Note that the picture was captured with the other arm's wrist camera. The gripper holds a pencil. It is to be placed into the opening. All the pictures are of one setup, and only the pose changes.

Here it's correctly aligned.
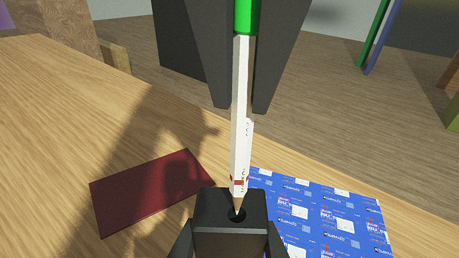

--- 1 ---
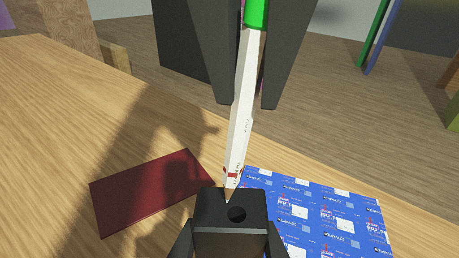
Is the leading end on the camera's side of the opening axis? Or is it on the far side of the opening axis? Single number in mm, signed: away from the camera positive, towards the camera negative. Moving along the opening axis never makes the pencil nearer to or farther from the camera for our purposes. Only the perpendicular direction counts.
4.0

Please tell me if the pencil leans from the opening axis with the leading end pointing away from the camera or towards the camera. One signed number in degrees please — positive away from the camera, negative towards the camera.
6

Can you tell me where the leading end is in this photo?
[226, 202]

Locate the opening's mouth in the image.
[236, 214]

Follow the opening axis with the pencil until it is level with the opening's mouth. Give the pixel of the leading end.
[226, 206]

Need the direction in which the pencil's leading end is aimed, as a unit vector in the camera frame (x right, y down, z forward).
[-0.11, 0.74, 0.66]

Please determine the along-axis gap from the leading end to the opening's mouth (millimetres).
3.3 mm

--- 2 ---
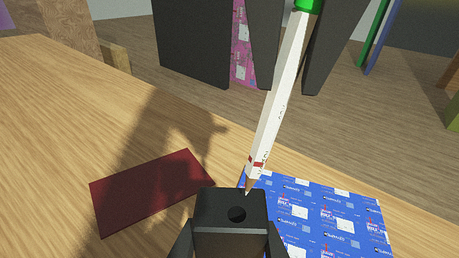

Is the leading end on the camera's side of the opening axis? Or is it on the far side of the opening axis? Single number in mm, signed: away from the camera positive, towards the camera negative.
6.6

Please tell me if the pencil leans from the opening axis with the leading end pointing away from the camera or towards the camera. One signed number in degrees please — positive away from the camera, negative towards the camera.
4

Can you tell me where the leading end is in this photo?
[245, 194]

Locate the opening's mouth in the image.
[236, 214]

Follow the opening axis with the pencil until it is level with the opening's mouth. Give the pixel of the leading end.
[244, 203]

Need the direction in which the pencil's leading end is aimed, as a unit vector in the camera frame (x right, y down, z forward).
[-0.15, 0.76, 0.64]

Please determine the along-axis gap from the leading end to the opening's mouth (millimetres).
6.5 mm

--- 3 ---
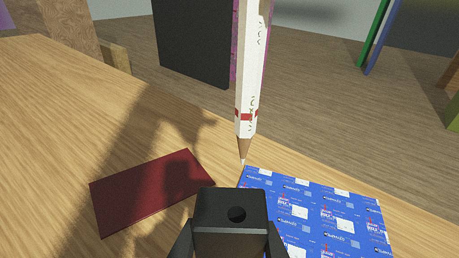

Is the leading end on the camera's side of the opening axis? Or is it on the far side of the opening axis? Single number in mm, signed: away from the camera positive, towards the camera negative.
3.8

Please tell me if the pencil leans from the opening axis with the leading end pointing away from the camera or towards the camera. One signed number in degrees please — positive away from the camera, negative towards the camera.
3

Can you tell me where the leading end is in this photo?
[242, 164]

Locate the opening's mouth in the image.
[236, 214]

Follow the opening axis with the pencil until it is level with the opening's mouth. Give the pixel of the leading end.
[239, 207]

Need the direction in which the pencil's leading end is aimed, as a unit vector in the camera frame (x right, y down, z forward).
[-0.03, 0.78, 0.63]

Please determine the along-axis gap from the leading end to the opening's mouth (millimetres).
29.4 mm

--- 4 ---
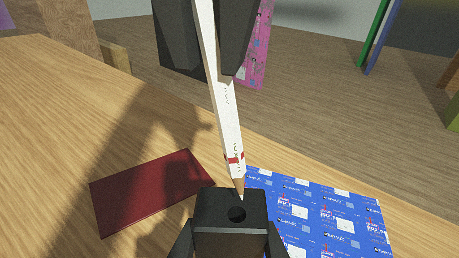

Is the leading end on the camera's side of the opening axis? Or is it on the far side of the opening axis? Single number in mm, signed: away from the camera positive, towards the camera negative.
-0.1

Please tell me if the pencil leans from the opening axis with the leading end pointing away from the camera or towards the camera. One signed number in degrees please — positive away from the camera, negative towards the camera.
-2

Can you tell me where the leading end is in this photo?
[242, 199]

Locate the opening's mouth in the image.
[236, 214]

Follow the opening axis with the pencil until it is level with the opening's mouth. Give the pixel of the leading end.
[240, 214]

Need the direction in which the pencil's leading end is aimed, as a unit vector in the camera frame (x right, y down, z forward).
[0.14, 0.83, 0.55]

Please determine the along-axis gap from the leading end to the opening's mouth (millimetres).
11.5 mm

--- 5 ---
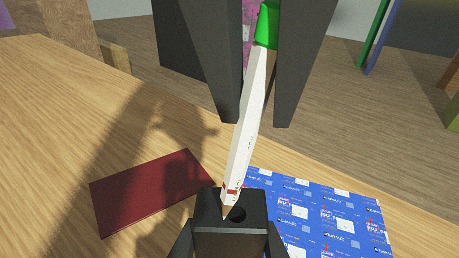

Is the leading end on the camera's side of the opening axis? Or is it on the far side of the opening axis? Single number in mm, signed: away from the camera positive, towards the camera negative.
-2.8

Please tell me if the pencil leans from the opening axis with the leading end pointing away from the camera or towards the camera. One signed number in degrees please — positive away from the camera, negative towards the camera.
3

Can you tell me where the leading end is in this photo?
[223, 219]

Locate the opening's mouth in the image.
[236, 214]

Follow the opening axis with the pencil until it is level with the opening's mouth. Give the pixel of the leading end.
[223, 219]

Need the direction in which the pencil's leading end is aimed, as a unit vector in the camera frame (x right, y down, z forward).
[-0.16, 0.76, 0.62]

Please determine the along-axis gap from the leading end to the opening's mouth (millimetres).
0.2 mm

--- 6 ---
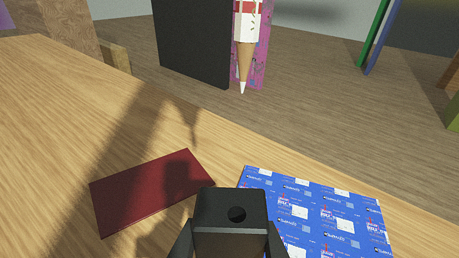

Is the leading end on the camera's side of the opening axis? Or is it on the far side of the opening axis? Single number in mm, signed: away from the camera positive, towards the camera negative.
8.8

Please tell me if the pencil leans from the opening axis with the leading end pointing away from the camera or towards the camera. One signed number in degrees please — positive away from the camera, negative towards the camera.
-8

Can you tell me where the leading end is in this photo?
[241, 93]

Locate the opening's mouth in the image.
[236, 214]

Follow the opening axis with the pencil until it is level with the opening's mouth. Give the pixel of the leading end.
[236, 198]

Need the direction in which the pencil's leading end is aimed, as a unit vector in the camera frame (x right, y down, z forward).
[-0.06, 0.88, 0.47]

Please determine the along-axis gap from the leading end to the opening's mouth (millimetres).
59.2 mm

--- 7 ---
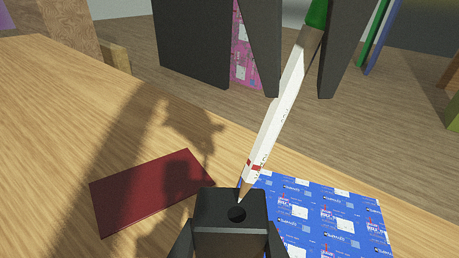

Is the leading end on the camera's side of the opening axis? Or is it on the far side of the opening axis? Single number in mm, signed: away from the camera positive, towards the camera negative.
4.7

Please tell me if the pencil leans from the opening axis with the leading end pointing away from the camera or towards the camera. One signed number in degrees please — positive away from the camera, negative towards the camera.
-5

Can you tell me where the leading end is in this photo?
[238, 202]

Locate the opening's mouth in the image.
[236, 214]

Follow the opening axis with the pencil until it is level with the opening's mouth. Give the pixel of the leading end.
[238, 205]

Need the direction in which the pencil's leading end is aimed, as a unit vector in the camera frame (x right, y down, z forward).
[-0.27, 0.81, 0.51]

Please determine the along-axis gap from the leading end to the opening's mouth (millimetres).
2.8 mm
